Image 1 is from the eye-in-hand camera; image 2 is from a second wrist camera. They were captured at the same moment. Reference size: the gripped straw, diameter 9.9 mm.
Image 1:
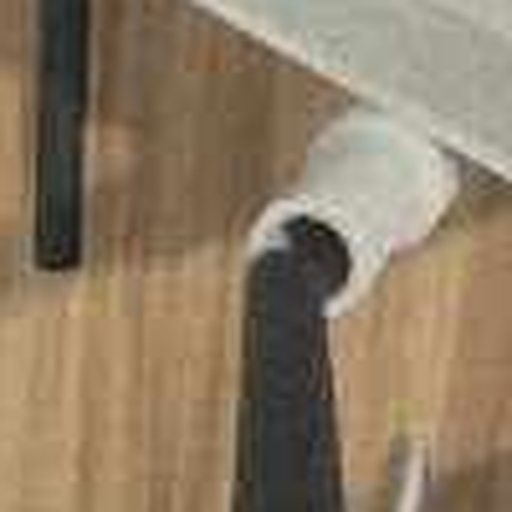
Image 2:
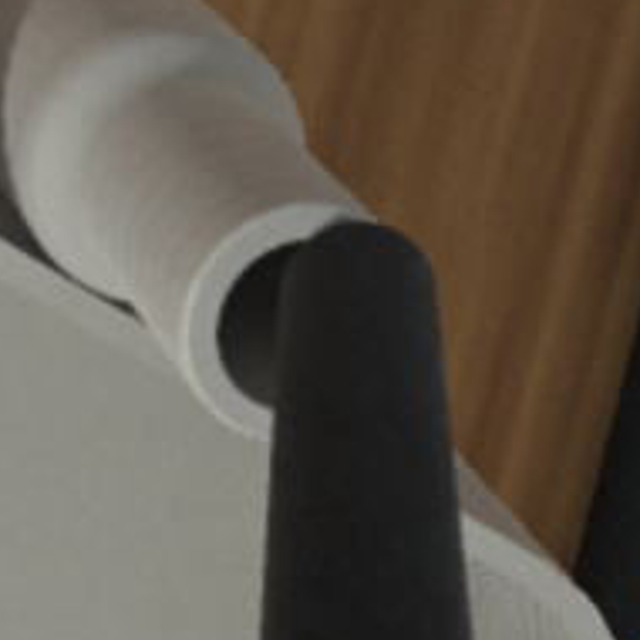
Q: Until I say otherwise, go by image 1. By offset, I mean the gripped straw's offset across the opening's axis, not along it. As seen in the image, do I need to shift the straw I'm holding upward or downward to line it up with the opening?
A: upward
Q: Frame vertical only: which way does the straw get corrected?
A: Toward the top
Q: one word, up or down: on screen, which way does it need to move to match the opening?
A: up
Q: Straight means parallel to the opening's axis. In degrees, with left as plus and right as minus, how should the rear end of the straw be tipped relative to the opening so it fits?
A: +17°
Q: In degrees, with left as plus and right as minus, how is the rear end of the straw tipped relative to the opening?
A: -17°
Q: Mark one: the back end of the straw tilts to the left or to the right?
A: right
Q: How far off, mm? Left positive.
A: 2.4 mm
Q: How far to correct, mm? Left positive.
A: -2.4 mm
